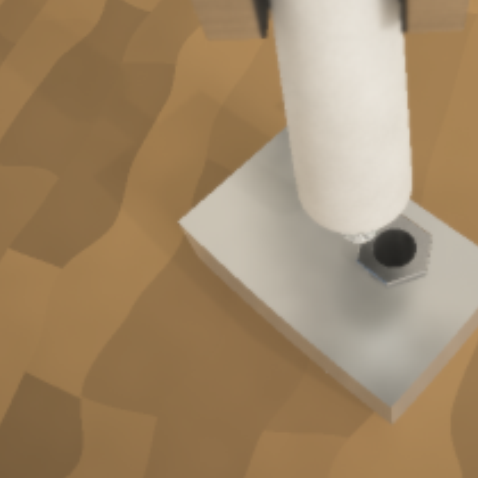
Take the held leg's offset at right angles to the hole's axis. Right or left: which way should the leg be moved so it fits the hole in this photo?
right

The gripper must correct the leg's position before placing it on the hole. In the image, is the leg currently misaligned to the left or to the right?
To the left

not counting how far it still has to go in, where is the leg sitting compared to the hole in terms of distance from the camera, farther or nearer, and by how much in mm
farther, 2 mm
